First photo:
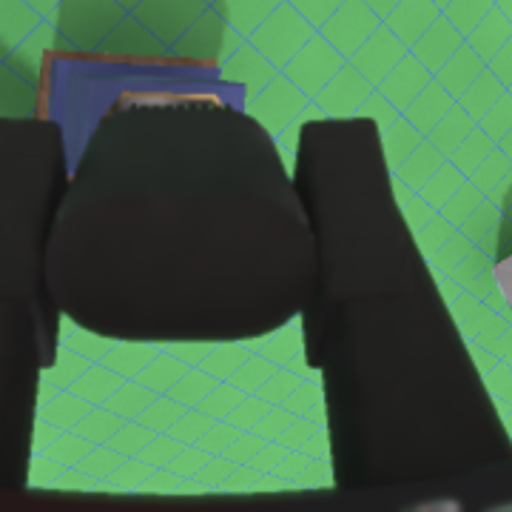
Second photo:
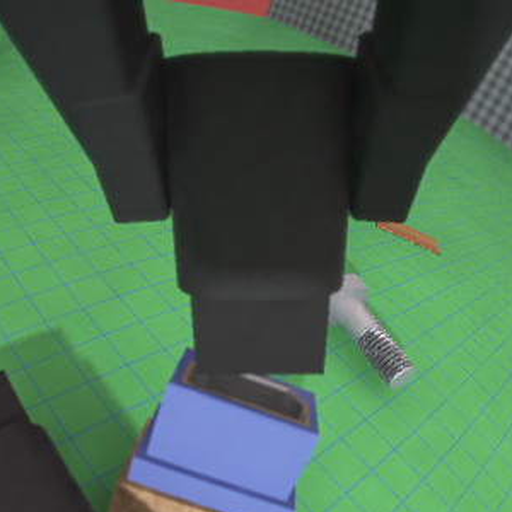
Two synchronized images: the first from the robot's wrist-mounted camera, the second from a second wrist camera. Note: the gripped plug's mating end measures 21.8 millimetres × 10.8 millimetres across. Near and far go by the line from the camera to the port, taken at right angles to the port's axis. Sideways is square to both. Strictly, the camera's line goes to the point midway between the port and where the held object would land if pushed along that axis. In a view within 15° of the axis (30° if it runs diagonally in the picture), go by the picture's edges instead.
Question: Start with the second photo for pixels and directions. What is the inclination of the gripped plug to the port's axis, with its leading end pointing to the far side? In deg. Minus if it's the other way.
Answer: +11

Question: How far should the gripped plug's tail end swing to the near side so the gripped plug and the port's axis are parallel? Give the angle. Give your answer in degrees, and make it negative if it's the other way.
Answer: -11

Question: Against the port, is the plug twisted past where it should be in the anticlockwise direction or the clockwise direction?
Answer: anticlockwise

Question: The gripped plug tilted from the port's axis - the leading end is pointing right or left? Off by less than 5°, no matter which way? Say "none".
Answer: Right

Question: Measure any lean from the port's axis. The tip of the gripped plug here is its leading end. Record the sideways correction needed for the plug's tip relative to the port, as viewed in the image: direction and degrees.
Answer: Left, 19°

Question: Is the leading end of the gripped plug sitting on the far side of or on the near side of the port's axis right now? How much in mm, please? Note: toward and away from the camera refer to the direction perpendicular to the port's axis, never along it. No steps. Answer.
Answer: 0 mm

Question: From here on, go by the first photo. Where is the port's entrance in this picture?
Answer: (168, 131)

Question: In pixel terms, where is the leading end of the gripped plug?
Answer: (180, 136)

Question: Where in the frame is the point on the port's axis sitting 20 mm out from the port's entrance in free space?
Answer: (215, 148)

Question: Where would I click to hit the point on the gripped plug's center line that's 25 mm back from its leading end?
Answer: (180, 186)

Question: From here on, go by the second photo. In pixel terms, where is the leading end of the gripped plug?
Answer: (260, 358)

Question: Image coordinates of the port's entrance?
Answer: (249, 388)

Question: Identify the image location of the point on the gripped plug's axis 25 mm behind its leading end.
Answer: (260, 223)

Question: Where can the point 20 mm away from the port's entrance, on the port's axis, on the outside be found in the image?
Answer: (289, 290)

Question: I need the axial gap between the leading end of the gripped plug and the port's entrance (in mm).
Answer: 6 mm

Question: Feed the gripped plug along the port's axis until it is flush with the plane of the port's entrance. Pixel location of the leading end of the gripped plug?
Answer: (248, 387)

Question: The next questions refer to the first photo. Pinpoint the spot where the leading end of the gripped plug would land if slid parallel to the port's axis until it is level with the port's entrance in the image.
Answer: (167, 131)

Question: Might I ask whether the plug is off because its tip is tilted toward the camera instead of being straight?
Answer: No

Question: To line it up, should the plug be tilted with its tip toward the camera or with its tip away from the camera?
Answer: Tilt it 17° with its tip toward the camera.
